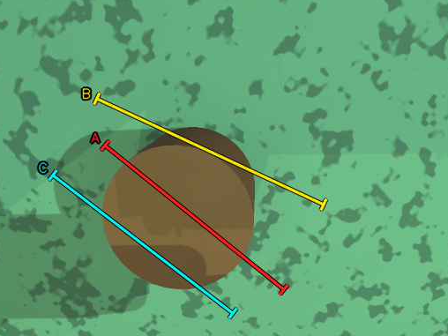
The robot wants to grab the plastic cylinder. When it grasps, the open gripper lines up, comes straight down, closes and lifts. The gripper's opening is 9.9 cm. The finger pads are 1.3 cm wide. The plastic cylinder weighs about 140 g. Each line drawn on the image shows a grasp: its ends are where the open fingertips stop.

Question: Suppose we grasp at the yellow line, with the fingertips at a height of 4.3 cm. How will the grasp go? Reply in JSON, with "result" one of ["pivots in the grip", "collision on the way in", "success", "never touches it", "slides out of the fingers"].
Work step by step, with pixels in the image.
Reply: Open fingertips: (96, 98) and (323, 204)
Way in: clear.
The fingers overlap it by 1.2 cm from their tips.
They meet a corner or a slope.
That's too steep for friction to hold.
Answer: {"result": "slides out of the fingers"}
